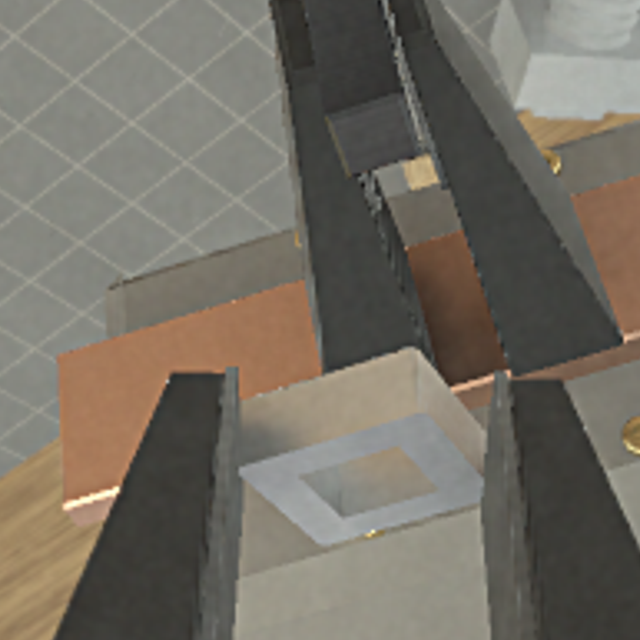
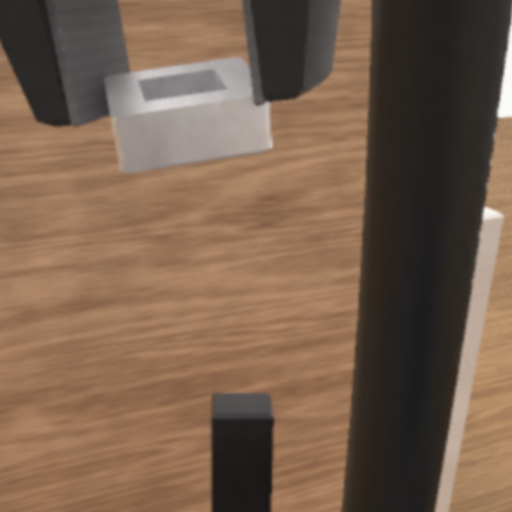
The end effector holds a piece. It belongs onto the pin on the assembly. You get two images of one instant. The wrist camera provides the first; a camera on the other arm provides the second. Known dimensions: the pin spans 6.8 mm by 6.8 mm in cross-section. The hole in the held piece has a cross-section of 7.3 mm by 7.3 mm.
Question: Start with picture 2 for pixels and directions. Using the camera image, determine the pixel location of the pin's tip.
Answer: (241, 402)

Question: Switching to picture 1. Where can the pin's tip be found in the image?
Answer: (374, 138)

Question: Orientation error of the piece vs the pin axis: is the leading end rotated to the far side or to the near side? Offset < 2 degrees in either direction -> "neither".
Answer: Near side

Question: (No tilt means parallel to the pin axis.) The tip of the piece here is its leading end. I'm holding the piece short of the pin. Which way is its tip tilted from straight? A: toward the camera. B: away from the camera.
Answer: A

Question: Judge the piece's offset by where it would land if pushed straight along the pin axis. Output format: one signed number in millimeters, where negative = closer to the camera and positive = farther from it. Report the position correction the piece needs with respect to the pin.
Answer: -3

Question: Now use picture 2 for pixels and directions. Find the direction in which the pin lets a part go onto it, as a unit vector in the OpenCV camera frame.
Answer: [0.00, 0.93, 0.38]

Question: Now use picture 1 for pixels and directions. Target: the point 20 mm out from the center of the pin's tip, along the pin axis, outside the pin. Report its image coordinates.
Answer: (409, 291)

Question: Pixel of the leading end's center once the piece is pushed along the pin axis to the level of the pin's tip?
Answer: (323, 182)

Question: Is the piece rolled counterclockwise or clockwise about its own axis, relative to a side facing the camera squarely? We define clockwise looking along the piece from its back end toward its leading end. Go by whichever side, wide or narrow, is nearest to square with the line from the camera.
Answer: Counterclockwise

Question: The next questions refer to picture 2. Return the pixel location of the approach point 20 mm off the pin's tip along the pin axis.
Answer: (243, 219)

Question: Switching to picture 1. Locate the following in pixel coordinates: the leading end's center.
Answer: (362, 417)

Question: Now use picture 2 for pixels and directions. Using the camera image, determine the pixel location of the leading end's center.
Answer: (187, 139)

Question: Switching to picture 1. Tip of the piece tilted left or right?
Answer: Right

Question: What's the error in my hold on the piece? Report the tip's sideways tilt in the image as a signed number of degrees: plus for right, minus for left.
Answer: 3°

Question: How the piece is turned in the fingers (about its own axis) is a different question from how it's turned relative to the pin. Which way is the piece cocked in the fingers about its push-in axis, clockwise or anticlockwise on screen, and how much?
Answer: anticlockwise, 25°

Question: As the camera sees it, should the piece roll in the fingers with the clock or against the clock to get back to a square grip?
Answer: with the clock

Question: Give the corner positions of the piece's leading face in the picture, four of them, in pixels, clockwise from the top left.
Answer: (230, 401), (415, 342), (487, 431), (316, 482)

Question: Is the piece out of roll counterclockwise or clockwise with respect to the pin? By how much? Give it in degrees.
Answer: Counterclockwise, 9 degrees

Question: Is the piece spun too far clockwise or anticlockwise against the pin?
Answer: anticlockwise

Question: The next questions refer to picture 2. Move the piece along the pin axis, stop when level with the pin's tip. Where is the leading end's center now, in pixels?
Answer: (192, 412)

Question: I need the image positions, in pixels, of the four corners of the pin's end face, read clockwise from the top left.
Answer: (215, 392), (266, 392), (269, 413), (215, 413)

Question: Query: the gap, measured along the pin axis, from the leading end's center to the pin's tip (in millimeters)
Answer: 28 mm

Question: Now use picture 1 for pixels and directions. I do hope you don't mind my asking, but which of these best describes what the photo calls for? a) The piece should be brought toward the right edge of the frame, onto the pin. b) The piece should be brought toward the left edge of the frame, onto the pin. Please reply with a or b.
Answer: a

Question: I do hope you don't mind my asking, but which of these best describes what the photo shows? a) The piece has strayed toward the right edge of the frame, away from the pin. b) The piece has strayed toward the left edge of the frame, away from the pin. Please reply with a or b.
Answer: b
